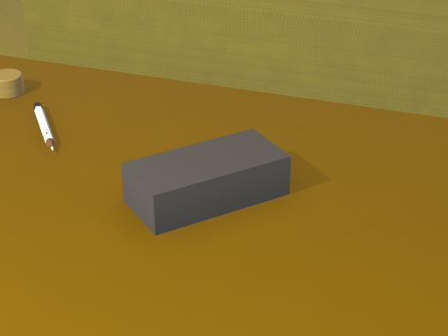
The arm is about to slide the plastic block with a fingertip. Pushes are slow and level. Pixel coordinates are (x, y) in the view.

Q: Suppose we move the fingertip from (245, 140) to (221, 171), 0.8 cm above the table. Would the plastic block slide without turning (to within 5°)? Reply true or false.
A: false
